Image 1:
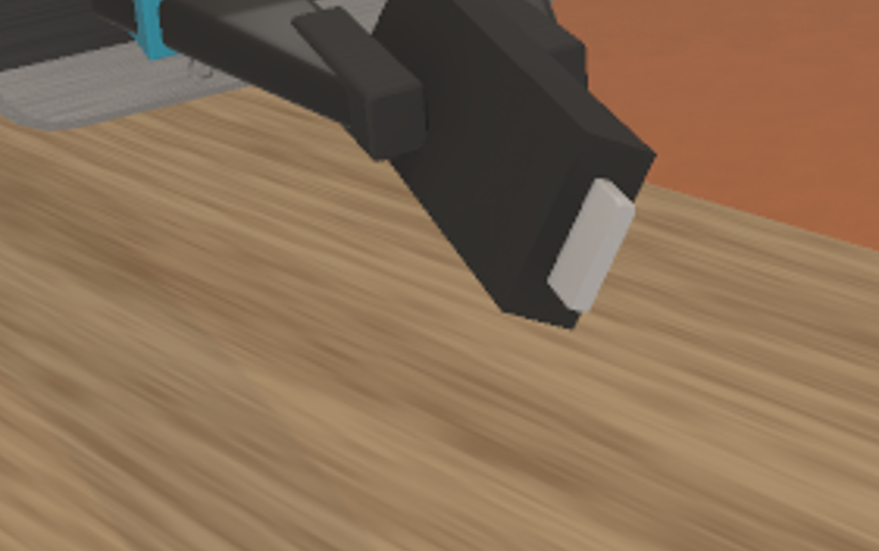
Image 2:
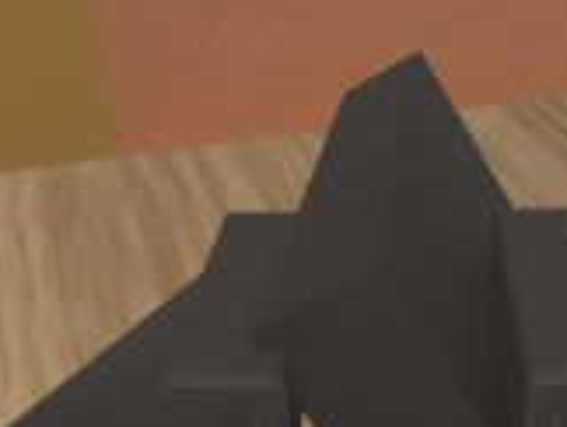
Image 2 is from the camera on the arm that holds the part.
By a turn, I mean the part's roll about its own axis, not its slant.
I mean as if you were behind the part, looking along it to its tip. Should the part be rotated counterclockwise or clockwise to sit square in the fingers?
Clockwise

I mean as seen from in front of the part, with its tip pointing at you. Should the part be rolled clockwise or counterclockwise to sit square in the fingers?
Counterclockwise

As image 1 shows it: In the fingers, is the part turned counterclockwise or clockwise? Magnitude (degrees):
Clockwise, 30°

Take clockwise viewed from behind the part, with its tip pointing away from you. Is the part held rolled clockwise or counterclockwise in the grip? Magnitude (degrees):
Counterclockwise, 30°
